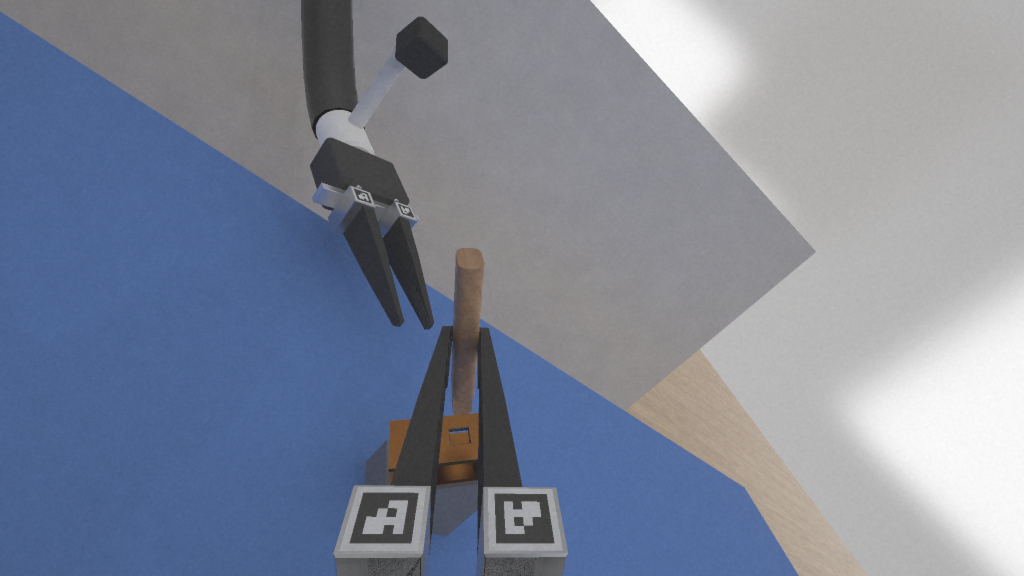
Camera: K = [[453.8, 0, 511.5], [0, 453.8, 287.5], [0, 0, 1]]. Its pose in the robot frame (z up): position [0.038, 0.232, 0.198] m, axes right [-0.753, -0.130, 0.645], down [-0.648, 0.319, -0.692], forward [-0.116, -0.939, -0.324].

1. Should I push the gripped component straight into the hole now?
Yes. It's lined up and straight, so slide it straight in.
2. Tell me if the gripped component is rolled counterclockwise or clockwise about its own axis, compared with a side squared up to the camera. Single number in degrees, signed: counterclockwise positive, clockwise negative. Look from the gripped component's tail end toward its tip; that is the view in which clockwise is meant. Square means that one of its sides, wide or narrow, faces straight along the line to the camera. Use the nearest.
9
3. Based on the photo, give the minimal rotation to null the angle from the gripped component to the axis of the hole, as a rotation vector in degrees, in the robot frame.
[0, 0, 0]
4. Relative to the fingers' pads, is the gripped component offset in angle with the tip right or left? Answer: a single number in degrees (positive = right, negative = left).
0
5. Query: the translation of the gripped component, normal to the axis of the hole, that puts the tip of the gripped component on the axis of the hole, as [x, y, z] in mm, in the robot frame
[-0.1, 0.0, 0.1]
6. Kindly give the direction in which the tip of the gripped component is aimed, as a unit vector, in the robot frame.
[-0.52, -0.24, -0.82]
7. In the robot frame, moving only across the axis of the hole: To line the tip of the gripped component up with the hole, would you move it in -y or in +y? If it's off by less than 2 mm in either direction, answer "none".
none
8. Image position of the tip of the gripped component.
[461, 410]
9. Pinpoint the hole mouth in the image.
[459, 435]
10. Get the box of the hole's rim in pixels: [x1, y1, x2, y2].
[449, 427, 470, 444]
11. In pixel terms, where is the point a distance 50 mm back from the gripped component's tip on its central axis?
[465, 329]
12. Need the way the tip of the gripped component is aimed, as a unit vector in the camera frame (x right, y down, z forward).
[-0.10, 0.83, 0.55]
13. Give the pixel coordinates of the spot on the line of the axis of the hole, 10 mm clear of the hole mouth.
[460, 422]
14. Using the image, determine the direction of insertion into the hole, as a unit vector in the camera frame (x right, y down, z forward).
[-0.10, 0.83, 0.55]
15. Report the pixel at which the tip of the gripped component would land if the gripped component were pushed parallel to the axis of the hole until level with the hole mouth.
[459, 435]
